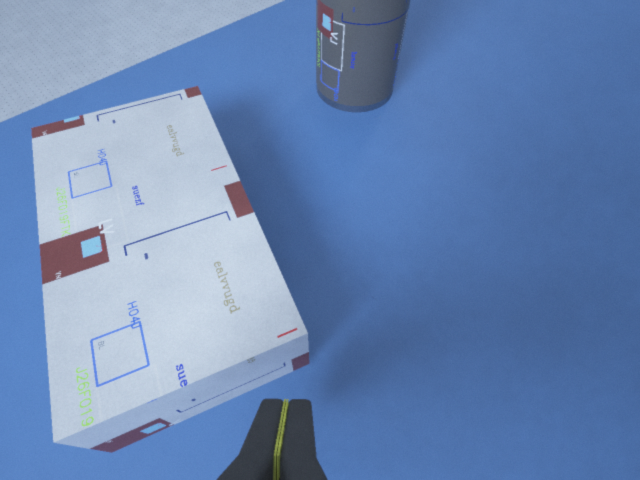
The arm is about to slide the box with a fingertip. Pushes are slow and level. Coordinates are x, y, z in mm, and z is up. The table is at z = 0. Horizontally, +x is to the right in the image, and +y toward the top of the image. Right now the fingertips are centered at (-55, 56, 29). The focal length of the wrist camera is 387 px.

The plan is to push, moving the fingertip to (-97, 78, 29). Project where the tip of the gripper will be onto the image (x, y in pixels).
(168, 365)

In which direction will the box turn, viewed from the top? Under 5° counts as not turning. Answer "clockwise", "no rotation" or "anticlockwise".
clockwise
